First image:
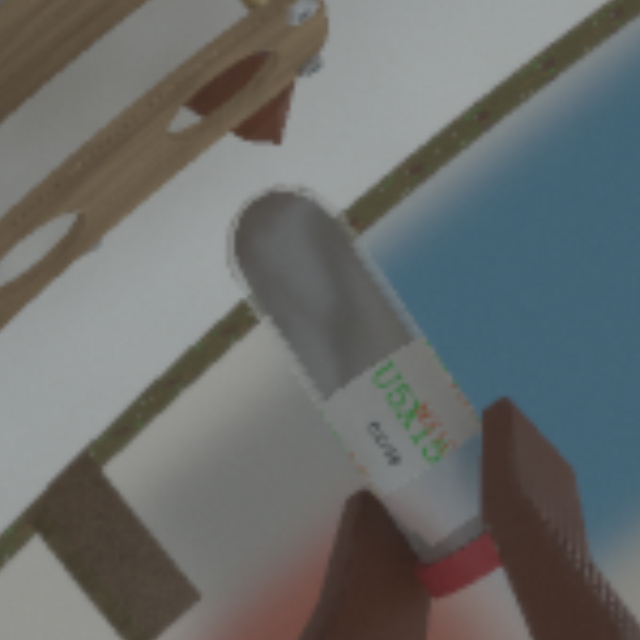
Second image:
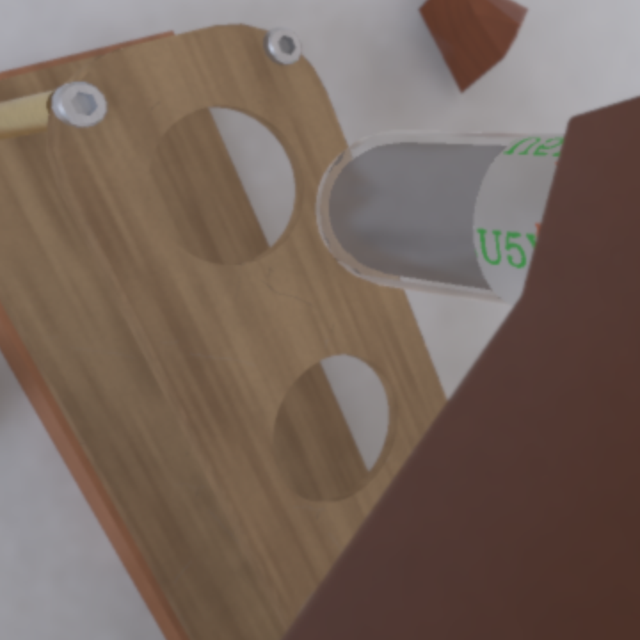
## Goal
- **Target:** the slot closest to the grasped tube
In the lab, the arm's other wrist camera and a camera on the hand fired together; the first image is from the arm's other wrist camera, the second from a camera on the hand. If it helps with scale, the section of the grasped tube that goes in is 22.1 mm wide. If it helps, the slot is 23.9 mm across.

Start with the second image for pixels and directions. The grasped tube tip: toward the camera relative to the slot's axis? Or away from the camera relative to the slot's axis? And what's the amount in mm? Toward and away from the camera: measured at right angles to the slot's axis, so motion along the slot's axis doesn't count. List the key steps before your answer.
The second image: leading end at (352, 204), slot at (232, 185)
The first image: leading end at (255, 197), slot at (223, 96)
Let g be the gap along the axis, d the offset away from the second image's camera, and s the offset downward in the second image
s ≈ 4.4 mm
In the second image it looks 15.1 mm out along the axis: 0.53 g + 0.85 d - 0.02 s = 15.1
In the first image it looks 17.7 mm out along the axis: 0.96 g + 0.27 d - 0.1 s = 17.7
Solving: g = 16.8 mm, d = 7.4 mm
Answer: 7.4 mm away
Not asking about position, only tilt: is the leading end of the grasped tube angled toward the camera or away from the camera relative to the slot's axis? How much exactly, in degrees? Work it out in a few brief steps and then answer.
If it were straight, the grasped tube would be seen about 38° from end-on
It's seen about 36° from end-on
Its tail end leans 38 - 36 = 2° toward the camera, so its leading end points away from the camera
Answer: 2 degrees away
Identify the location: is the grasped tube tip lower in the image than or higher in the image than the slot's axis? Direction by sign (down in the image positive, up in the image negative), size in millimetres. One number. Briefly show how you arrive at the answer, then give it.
Leading end at (352, 204), slot at (232, 185)
Gap along the axis ≈ 16.8 mm
Pushed straight in, it lands at (281, 210)
Its miss has a component of 28.9 px down in the image
Scale that way ≈ 6.53 px/mm
Offset = 28.9 / 6.53 = 4.4 mm
Answer: 4.4
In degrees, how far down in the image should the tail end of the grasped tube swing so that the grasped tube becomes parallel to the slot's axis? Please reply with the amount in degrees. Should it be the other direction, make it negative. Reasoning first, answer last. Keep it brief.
Leading end at (352, 204)
30 mm back along its center line: (499, 217)
If it were straight, that would be at (505, 192)
The difference has a component of 24.6 px down in the image
At about 7.66 px/mm, that's 24.6 / 7.66 = 3.2 mm
Its tail end leans asin(3.2 / 30) = 6° that way, so its leading end points up in the image
Answer: -6
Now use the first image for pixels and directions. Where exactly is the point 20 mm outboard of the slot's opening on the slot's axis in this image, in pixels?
(293, 183)
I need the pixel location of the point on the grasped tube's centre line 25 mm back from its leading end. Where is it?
(332, 314)
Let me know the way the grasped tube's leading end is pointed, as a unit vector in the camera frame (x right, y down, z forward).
[-0.55, -0.83, -0.11]
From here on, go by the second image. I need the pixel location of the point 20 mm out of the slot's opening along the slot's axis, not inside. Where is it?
(319, 176)
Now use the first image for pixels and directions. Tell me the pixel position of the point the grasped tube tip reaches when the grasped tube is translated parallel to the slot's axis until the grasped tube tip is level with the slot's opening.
(199, 127)
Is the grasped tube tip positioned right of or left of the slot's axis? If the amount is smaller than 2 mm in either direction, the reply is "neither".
Left
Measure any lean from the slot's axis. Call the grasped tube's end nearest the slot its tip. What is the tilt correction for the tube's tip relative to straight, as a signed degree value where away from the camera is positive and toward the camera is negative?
-5°
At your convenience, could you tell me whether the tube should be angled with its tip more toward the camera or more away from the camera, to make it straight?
Toward
